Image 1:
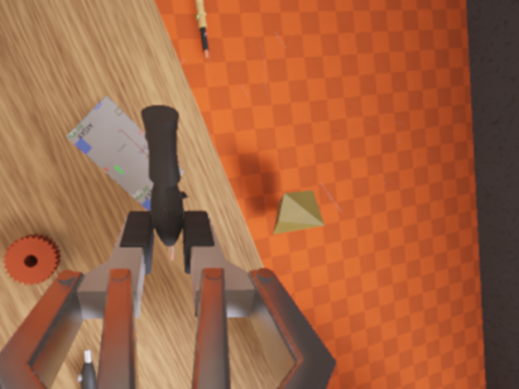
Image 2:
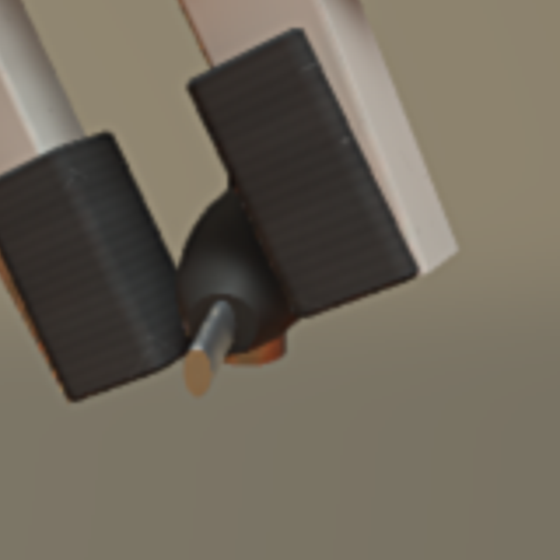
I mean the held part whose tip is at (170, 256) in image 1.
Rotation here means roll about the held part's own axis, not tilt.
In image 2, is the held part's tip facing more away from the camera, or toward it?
Toward
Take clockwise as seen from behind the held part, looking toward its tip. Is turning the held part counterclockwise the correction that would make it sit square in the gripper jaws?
No
